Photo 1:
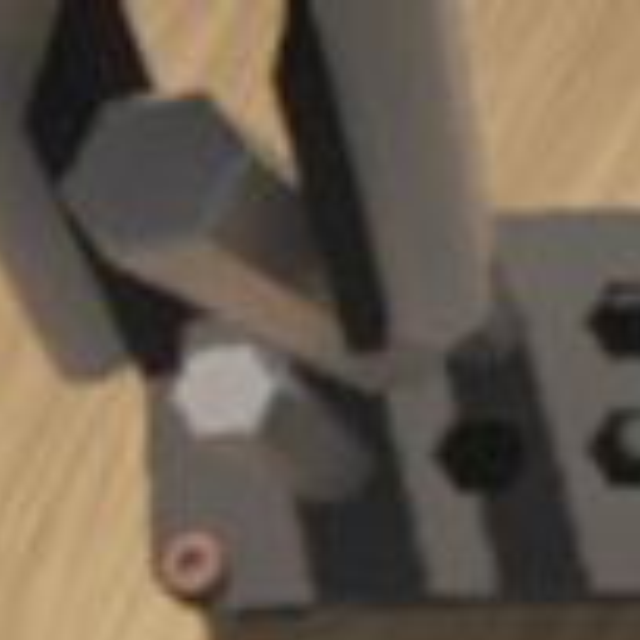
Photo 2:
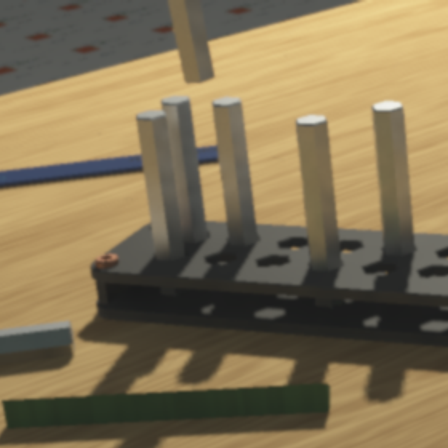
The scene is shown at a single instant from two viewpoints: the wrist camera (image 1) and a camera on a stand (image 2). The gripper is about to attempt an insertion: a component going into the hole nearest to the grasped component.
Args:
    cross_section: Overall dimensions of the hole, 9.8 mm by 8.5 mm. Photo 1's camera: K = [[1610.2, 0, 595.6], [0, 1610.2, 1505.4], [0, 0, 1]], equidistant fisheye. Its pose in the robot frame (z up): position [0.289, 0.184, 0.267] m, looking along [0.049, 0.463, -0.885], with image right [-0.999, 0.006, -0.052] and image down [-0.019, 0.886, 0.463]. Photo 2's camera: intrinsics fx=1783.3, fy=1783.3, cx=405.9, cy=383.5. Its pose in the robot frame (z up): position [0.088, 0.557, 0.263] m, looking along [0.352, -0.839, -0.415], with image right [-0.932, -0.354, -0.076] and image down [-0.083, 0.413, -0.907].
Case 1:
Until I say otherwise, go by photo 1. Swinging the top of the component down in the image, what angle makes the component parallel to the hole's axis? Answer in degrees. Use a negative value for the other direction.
-4
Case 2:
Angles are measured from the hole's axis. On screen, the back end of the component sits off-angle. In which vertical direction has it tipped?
Down
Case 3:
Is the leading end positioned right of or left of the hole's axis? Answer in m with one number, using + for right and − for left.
0.0000
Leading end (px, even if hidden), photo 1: (397, 339)
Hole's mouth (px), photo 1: (480, 454)
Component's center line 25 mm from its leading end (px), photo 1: (305, 273)
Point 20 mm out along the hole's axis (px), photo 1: (453, 419)
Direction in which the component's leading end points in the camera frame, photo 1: [0.10, -0.52, 0.85]
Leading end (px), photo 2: (199, 79)
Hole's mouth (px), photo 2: (221, 257)
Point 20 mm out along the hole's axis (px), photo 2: (212, 187)
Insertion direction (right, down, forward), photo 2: [0.08, 0.91, 0.41]
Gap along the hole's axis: 0.0494 m
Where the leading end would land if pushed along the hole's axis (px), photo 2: (222, 256)
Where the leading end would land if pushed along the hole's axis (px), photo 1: (480, 447)
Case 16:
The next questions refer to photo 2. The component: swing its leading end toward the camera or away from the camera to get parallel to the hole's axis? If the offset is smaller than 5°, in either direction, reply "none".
none
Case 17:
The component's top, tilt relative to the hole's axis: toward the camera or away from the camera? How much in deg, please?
Toward, 2°
